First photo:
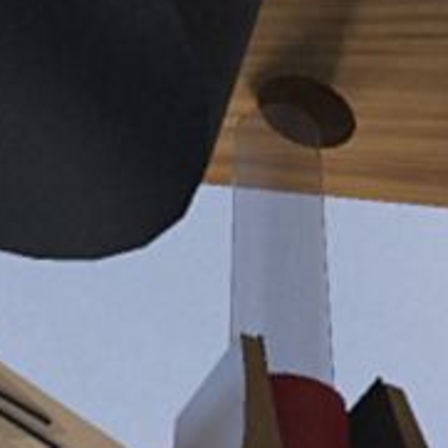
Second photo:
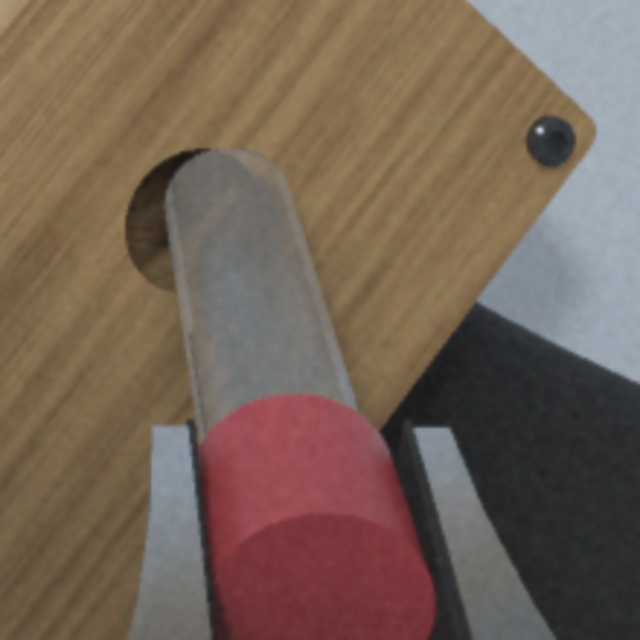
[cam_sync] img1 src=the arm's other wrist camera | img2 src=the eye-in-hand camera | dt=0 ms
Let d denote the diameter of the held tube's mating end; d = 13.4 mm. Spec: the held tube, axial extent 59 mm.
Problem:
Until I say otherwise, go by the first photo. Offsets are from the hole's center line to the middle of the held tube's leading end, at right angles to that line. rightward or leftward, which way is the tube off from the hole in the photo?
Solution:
leftward

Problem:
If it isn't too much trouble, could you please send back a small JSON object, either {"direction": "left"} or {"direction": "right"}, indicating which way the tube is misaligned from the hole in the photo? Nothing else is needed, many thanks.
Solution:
{"direction": "left"}

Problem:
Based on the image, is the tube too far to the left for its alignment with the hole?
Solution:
Yes

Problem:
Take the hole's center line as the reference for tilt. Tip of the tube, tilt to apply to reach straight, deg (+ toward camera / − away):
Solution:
5°

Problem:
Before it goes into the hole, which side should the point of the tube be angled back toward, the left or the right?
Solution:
It should be angled back toward the right.

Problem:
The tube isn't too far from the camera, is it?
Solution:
Yes, it is.

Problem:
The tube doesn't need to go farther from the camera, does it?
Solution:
No, it doesn't.

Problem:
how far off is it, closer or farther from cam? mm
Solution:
farther, 2.5 mm
